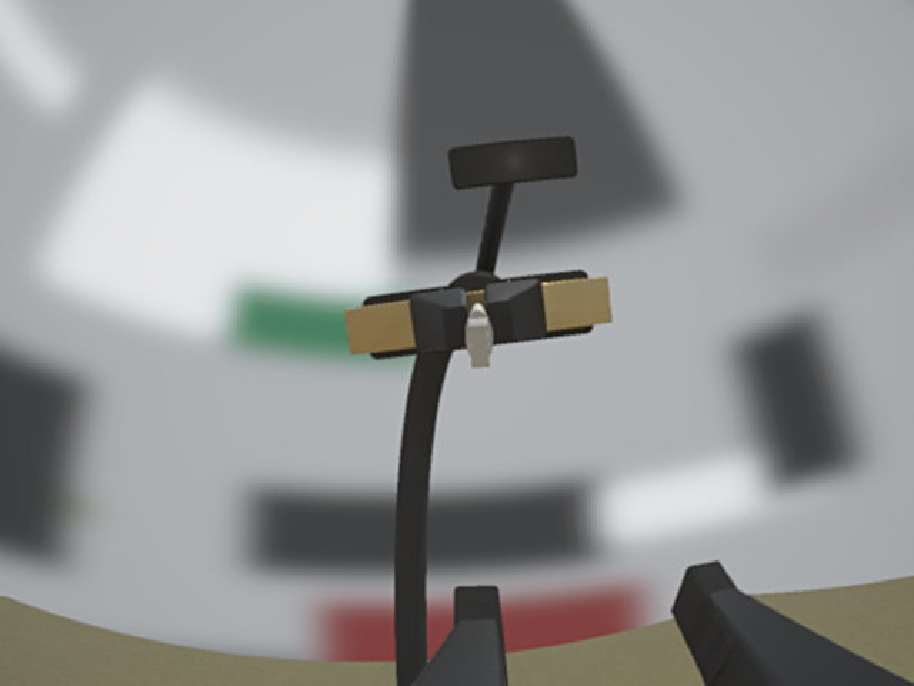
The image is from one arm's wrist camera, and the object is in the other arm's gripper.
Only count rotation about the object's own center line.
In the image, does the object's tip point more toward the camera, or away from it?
toward
